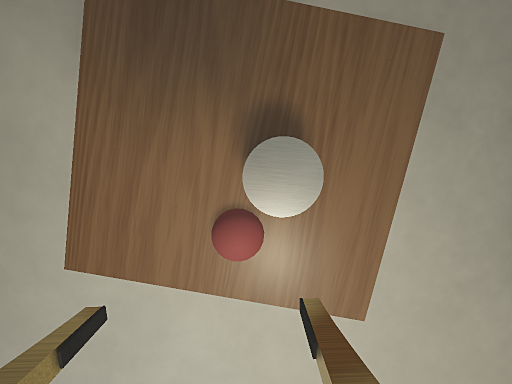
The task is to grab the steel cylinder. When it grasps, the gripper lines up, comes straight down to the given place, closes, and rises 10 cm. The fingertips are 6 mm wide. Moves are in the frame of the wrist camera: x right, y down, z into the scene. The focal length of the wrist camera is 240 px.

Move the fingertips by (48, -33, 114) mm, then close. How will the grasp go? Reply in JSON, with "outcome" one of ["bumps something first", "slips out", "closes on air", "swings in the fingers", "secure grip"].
{"outcome": "slips out"}

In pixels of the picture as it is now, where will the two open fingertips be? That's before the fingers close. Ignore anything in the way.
(243, 209) and (330, 205)

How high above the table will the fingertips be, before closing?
23 mm

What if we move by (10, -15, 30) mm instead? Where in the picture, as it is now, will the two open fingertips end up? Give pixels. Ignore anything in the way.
(162, 254) and (309, 248)

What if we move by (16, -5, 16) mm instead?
(164, 284) and (328, 278)
